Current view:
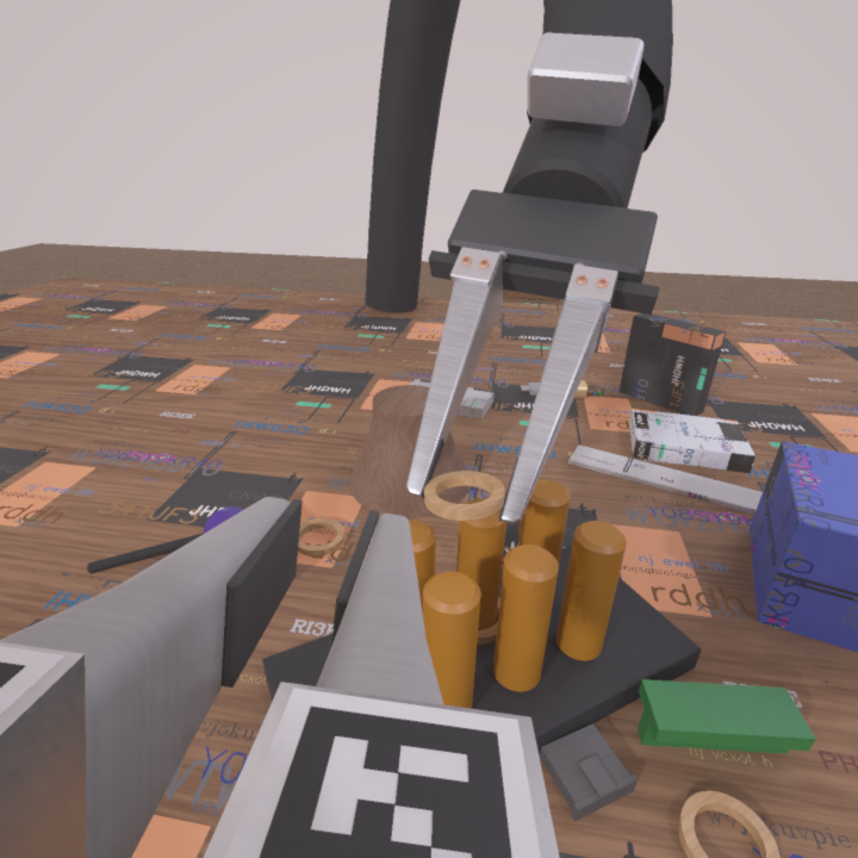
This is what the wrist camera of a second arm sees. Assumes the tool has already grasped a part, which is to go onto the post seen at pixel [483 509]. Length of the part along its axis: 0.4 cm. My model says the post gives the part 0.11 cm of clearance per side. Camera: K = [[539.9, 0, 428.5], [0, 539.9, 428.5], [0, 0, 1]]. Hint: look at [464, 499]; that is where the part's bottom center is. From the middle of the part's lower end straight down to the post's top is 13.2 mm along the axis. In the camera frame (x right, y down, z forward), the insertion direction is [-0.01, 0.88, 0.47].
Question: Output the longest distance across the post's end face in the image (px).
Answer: 38 px
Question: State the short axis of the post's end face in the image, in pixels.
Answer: 22 px
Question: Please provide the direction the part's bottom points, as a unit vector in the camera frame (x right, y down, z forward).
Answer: [0.05, 0.92, 0.38]
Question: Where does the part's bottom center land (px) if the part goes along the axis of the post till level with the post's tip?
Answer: [463, 528]
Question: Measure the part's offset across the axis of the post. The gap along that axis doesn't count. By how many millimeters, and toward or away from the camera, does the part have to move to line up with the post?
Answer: 13.2 mm away from the camera.
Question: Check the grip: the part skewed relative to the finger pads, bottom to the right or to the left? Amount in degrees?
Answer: Right, 9°
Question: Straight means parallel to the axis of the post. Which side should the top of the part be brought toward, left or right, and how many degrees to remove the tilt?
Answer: Right, 4°
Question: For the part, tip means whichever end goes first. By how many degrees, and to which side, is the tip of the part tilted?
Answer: 4° to the right
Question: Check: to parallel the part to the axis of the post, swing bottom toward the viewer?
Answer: No
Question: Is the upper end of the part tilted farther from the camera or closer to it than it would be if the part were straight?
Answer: farther
